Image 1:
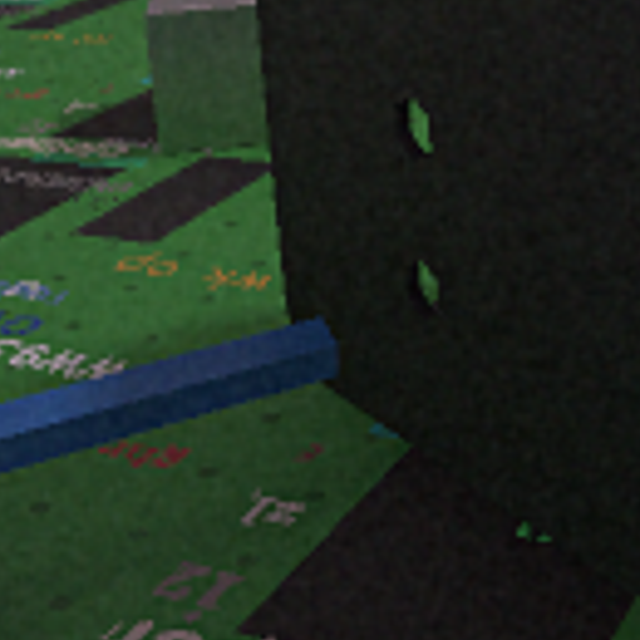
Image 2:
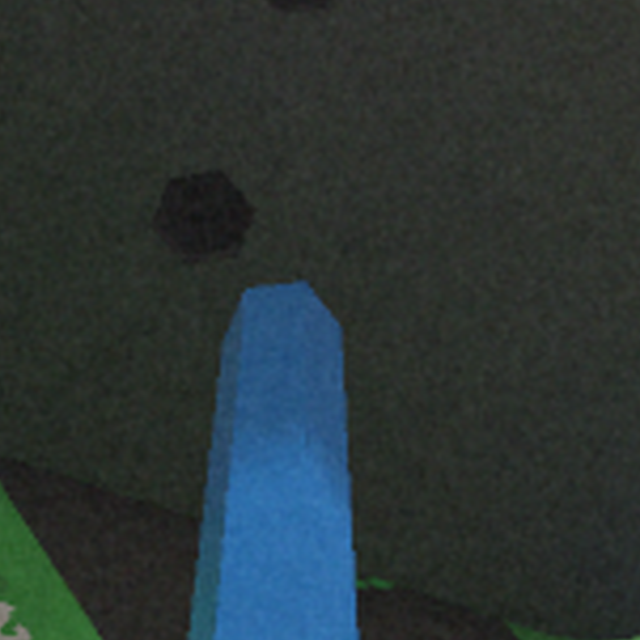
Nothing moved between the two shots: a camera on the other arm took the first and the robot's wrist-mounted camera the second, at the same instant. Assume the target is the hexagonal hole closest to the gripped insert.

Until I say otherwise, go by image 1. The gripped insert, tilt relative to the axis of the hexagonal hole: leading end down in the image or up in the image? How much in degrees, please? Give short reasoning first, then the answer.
Leading end at [322, 348]
30 mm back along its center line: [132, 401]
If it were straight, that would be at [135, 410]
The difference has a component of 9.8 px up in the image
At about 7.29 px/mm, that's 9.8 / 7.29 = 1.3 mm
Its back end leans asin(1.3 / 30) = 2° that way, so its leading end points down in the image
=> down, 2°
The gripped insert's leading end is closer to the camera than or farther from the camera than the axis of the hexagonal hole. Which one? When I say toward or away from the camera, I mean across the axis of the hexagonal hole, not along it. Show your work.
Image 1: leading end at [322, 348], hexagonal hole at [422, 290]
Image 2: leading end at [282, 333], hexagonal hole at [203, 218]
Let g be the gap along the axis, d the offset away from image 1's camera, and s the offset downward in image 1
s ≈ 3.7 mm
In image 1 it looks 16.5 mm out along the axis: 0.87 g + 0.49 d = 16.5
In image 2 it looks 8.1 mm across the axis (right is positive): -0.96 d + 0.27 s = 8.1
Solving: g = 23.1 mm, d = -7.4 mm
=> closer
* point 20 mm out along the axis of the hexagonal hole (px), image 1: [312, 325]
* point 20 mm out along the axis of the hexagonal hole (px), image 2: [193, 291]
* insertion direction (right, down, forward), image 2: [0.01, -0.32, 0.95]
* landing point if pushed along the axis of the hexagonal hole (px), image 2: [283, 244]
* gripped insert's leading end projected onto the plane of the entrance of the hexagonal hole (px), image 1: [452, 305]
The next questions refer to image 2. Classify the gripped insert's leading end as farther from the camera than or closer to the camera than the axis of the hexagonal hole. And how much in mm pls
farther, 2.1 mm
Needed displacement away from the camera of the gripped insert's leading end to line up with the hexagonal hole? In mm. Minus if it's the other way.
-2.1
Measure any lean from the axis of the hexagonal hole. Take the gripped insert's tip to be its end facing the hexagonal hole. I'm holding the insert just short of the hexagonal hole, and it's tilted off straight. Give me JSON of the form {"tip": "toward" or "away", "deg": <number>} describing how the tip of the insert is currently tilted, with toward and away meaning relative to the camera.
{"tip": "away", "deg": 3}
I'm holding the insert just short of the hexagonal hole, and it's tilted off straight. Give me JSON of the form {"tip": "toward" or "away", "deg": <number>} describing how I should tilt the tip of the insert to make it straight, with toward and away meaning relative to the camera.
{"tip": "toward", "deg": 3}
